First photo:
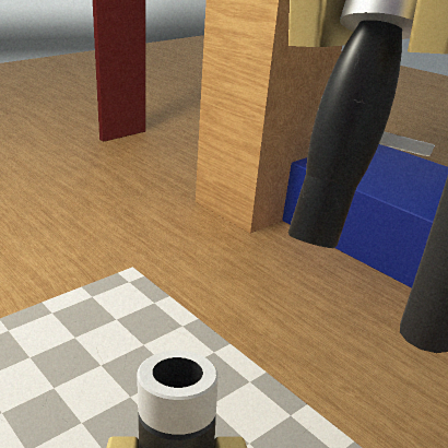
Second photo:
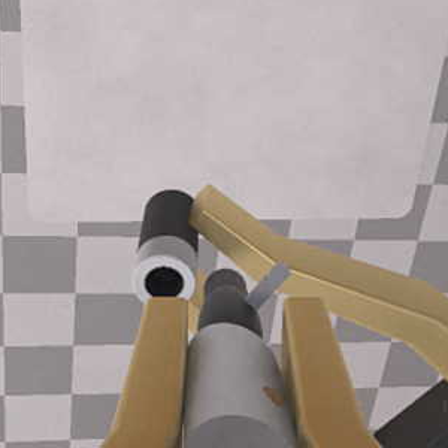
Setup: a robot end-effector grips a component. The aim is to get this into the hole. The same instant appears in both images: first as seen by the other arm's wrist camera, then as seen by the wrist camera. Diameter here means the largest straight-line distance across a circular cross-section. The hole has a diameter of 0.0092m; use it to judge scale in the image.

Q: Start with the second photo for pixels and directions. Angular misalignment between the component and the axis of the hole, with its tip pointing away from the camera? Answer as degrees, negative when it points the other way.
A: 17
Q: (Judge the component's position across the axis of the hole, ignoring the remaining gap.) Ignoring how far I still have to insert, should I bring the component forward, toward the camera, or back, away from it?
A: I should bring it back.
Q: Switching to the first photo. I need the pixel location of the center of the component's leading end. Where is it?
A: [311, 240]
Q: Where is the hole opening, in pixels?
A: [177, 371]
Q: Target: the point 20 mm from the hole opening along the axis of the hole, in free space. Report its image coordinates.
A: [179, 272]
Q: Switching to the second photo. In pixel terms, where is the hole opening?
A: [164, 283]
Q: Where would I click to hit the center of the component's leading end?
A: [225, 288]
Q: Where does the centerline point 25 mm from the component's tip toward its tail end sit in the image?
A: [231, 344]
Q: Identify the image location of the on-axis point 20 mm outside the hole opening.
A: [157, 344]
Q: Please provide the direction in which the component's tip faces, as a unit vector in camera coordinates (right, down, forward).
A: [-0.05, -0.05, 1.00]
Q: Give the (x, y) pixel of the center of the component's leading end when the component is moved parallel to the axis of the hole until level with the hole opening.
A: [224, 218]
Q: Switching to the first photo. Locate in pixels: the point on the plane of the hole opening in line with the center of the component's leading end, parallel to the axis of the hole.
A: [295, 366]
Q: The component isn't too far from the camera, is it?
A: Yes, it is.
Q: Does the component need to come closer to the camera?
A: Yes.
